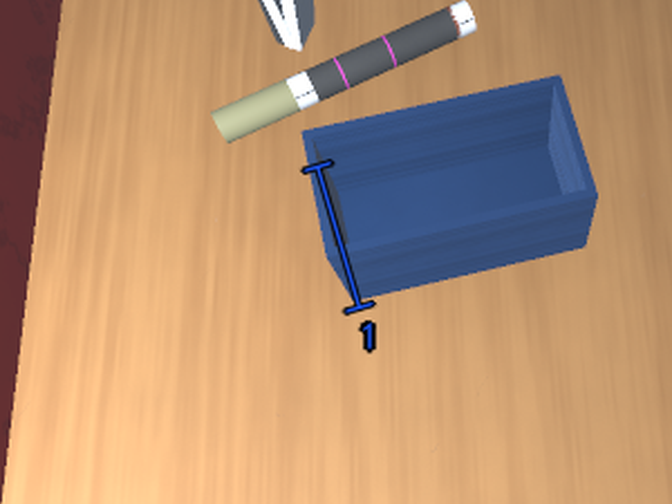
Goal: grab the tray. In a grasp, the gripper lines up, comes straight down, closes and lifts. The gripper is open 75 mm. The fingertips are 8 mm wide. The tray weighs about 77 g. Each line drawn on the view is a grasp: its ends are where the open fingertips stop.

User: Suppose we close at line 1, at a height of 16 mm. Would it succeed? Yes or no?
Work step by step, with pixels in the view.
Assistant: Open fingertips: (317, 166) and (359, 307)
Way in: clear.
The fingers overlap it by 35 mm from their tips.
Width at the pads: 60 mm
Once gripped, the pads press on it head-on.
Weight: about 77 g
Center of mass: (453, 198), 56 mm horizontally from the middle of where it's gripped
The pads can hold that.
Answer: Yes
